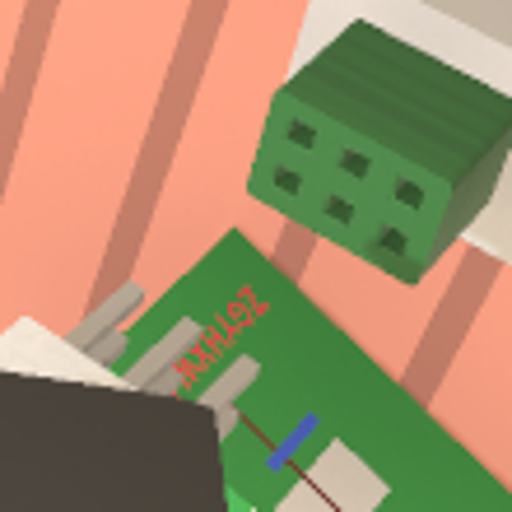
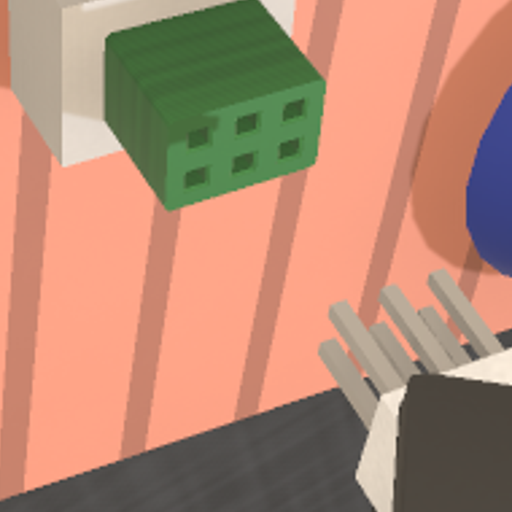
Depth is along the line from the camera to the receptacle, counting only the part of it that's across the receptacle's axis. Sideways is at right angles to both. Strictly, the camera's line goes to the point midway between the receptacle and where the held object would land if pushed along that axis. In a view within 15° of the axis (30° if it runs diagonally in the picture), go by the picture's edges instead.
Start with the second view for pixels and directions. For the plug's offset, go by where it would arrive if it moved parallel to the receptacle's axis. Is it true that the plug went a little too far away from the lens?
No
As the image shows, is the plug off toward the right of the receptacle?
Yes
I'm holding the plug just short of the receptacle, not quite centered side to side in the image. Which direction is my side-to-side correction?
Leftward.
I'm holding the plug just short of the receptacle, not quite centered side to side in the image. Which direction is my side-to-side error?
Rightward.
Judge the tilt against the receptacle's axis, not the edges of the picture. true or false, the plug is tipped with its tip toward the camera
true
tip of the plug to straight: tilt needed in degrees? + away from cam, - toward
+3°
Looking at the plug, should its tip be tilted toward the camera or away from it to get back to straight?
away
